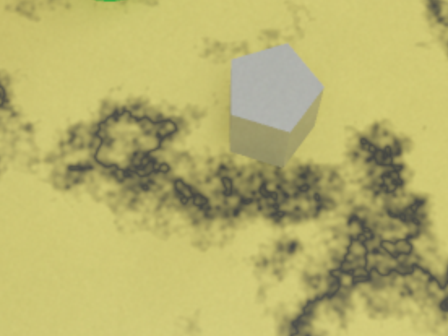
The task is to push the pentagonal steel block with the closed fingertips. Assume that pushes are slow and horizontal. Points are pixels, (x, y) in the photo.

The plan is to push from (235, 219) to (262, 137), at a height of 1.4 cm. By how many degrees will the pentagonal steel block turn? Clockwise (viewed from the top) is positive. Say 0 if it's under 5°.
0
